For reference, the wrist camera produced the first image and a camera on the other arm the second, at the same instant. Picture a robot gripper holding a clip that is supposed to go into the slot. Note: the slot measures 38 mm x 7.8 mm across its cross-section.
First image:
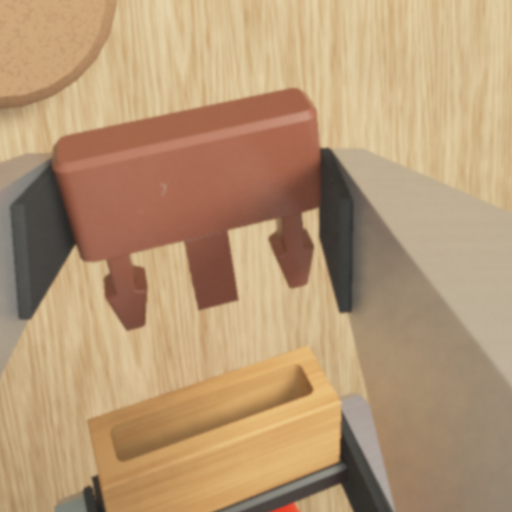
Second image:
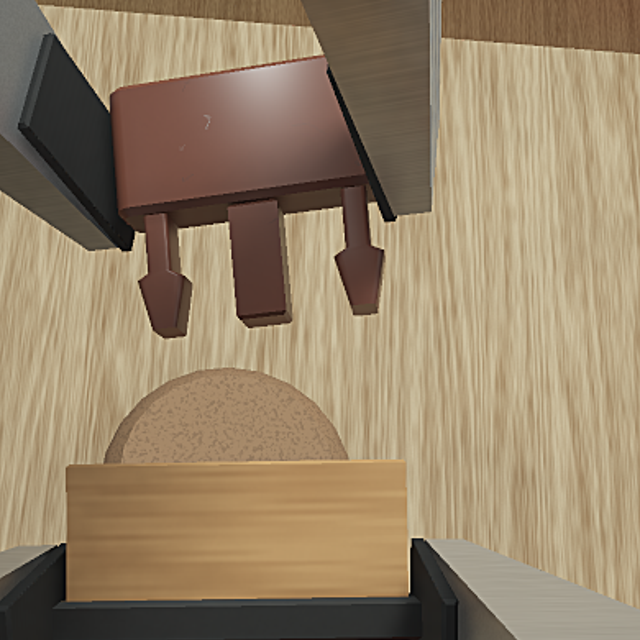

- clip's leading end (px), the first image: (215,294)
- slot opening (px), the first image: (214,409)
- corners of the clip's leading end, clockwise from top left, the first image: (121,303), (298,259), (309,284), (124,331)
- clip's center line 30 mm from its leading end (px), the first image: (191,158)
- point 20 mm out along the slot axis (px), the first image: (207,333)
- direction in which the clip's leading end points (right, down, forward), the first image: [0.09, 0.85, 0.51]
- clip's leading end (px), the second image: (265,321)
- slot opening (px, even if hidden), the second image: (239,465)
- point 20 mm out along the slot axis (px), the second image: (237,323)
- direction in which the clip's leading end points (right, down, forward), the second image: [0.09, 1.00, -0.04]
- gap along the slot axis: 2.18 cm
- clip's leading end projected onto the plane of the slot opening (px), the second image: (267,467)
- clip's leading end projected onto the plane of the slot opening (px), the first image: (221,376)
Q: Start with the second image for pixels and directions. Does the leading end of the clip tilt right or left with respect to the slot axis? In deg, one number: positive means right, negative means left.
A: 4
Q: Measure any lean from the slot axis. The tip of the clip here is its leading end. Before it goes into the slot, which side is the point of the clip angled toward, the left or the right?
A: It's angled toward the right.
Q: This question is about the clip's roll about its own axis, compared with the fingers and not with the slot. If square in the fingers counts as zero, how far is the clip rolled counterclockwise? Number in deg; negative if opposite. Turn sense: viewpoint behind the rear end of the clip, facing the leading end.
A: 13
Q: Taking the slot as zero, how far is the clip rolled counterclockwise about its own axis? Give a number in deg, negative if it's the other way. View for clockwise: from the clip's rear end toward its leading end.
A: -8
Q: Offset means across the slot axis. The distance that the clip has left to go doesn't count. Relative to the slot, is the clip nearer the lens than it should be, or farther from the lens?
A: Farther
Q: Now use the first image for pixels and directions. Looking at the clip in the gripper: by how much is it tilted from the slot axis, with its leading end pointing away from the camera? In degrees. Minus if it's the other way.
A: 1
